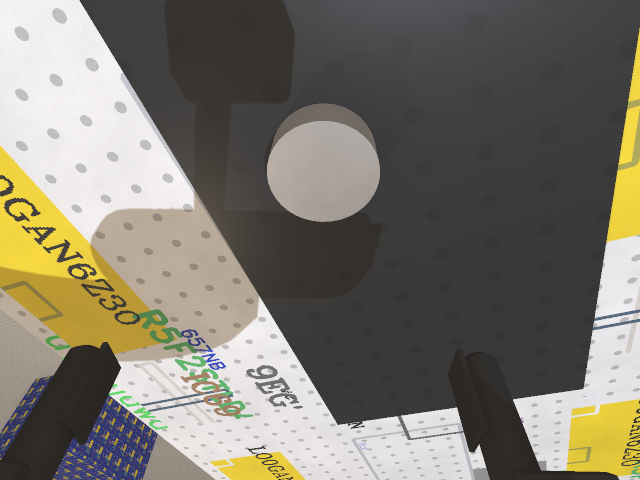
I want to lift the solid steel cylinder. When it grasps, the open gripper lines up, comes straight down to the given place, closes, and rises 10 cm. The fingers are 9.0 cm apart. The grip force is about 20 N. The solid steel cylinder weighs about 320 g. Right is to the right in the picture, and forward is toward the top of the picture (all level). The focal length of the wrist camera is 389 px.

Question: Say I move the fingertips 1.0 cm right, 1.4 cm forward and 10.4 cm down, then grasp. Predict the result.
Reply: It's held firmly, and lifts cleanly.

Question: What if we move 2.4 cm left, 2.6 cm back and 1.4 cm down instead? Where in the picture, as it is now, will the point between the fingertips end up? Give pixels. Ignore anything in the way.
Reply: (221, 367)

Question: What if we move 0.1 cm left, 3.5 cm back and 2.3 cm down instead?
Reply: (292, 361)
